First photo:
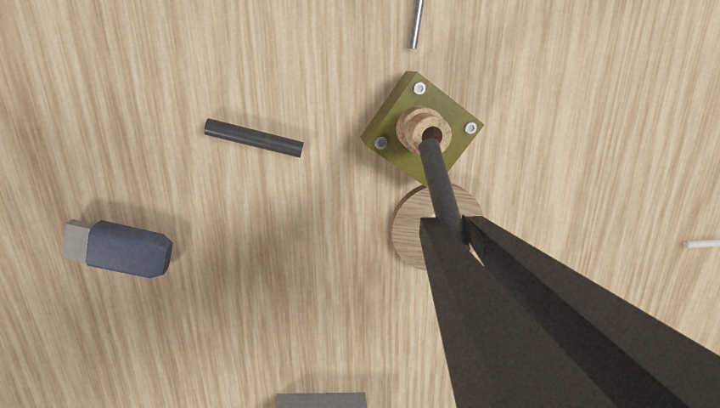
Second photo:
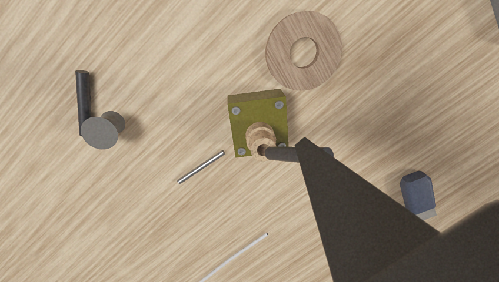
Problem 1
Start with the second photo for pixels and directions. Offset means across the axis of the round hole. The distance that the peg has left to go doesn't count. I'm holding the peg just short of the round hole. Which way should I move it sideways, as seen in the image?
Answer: Left.
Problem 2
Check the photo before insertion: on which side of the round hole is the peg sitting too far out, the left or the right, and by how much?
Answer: The right, 3.7 mm
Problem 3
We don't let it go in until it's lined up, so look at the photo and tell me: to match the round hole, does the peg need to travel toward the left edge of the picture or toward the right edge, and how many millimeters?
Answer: Toward the left edge, 3.7 mm
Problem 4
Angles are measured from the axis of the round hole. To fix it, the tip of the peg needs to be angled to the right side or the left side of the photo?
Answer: It needs to be angled to the right side.
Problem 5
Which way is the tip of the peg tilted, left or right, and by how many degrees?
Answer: Left, 30 degrees
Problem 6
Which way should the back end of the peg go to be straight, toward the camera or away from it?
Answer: Away from the camera, by 16°.
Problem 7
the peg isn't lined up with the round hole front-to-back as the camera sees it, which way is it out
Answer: back, away from the camera
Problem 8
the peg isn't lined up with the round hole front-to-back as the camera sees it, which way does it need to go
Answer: forward, toward the camera
